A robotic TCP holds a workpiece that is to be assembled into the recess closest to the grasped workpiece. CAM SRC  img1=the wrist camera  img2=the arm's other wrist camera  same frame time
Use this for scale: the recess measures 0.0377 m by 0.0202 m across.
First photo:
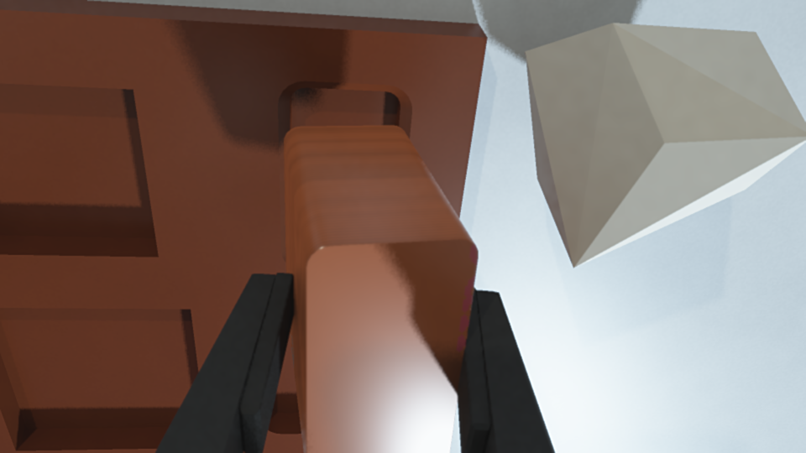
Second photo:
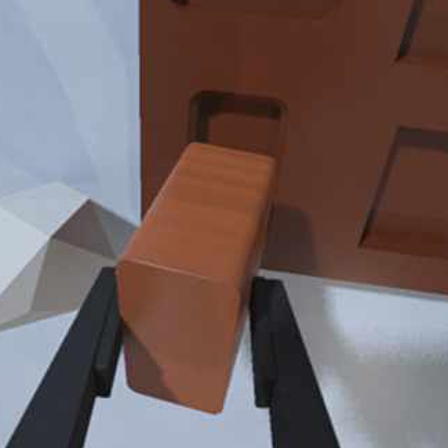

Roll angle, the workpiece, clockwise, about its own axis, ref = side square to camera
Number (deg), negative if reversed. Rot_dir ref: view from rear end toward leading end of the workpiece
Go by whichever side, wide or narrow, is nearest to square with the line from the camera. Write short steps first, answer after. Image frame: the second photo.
Across its leading end, its midline runs from [183, 211] to [266, 229]
Square to the camera, that would run from [184, 204] to [264, 236]
So it's rolled about 12° anticlockwise
=> -12
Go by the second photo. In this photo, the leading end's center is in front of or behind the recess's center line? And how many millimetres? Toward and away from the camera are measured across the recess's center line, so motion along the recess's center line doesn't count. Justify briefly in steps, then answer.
The second photo: leading end at [224, 220], recess at [231, 173]
The first photo: leading end at [343, 229], recess at [343, 185]
Let g be the gap along the axis, d the offset away from the second photo's camera, and s the offset to the right in the second photo
s ≈ 0.1 mm
In the second photo it looks 10.7 mm out along the axis: 0.49 g + 0.87 d = 10.7
In the first photo it looks 7.4 mm out along the axis: 0.5 g - 0.86 d - 0.08 s = 7.4
Solving: g = 18.3 mm, d = 2.0 mm
=> 2.0 mm behind
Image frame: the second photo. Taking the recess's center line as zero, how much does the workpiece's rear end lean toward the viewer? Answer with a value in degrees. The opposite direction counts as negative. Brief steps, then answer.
Leading end at [224, 220]
30 mm back along its center line: [185, 321]
If it were straight, that would be at [208, 316]
The difference has a component of 9.6 px away from the viewer
At about 3.92 px/mm, that's 9.6 / 3.92 = 2.4 mm
Its rear end leans asin(2.4 / 30) = 5° that way, so its leading end points toward the viewer
=> -5
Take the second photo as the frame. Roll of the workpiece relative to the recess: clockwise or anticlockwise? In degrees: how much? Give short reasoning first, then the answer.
Across its leading end, its midline runs from [183, 211] to [266, 229]
Matched to the recess, that would run from [183, 211] to [266, 229]
So it's rolled about 0°
=> 0°
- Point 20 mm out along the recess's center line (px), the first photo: [343, 245]
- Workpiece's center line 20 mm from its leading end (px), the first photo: [364, 298]
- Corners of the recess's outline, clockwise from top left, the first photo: [288, 91], [402, 96], [388, 264], [291, 263]
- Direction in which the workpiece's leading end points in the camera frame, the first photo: [-0.22, -0.48, 0.85]
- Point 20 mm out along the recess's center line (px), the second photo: [224, 217]
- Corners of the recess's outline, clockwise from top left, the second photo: [197, 96], [283, 107], [260, 237], [189, 227]
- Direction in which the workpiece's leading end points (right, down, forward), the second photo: [0.25, -0.62, 0.74]
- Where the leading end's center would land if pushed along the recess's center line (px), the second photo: [231, 180]
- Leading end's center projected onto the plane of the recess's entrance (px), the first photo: [343, 176]
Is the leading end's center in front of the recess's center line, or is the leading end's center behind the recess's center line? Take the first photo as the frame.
In front
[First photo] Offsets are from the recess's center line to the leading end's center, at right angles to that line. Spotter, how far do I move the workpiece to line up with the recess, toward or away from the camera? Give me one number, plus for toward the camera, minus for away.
-2.0 mm
